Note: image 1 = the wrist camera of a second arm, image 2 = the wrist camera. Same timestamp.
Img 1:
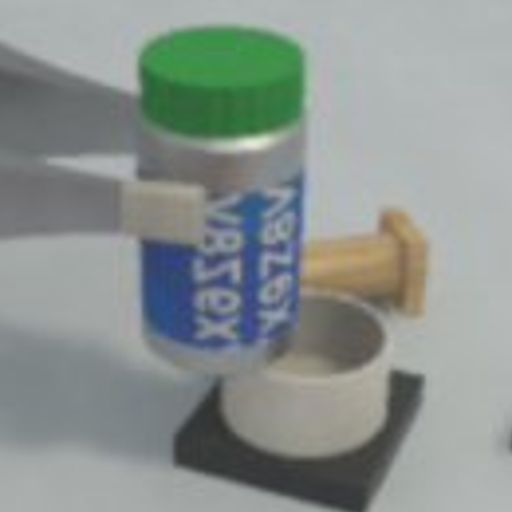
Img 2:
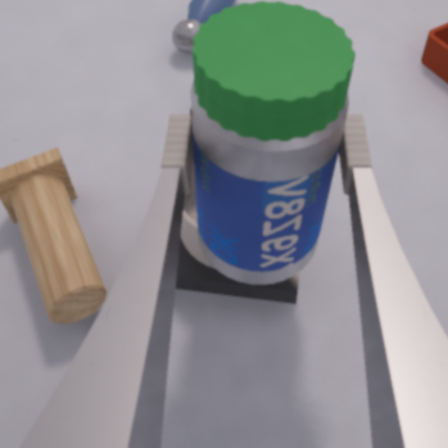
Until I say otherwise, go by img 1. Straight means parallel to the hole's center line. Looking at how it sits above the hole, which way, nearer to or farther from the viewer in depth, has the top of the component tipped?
Toward the viewer
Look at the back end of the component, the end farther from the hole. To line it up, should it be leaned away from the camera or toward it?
Away
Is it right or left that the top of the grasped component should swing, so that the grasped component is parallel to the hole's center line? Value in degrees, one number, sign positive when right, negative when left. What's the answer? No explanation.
-1
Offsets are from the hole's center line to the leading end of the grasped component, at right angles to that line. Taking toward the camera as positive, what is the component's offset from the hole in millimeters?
3.1 mm
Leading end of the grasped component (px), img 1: (219, 334)
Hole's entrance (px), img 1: (307, 333)
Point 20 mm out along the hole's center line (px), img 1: (310, 263)
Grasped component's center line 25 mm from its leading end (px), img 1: (220, 248)
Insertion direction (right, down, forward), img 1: [-0.01, 0.87, 0.49]
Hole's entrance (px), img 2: (234, 183)
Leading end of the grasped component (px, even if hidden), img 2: (258, 232)
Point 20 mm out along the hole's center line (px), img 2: (232, 145)
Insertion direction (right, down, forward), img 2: [-0.02, 0.70, 0.72]
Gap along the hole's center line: 1.3 mm
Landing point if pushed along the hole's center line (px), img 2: (258, 234)
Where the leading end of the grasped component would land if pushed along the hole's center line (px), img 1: (219, 338)
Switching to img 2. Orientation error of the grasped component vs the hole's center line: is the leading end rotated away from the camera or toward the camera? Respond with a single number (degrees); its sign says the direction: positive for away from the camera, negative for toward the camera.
-1
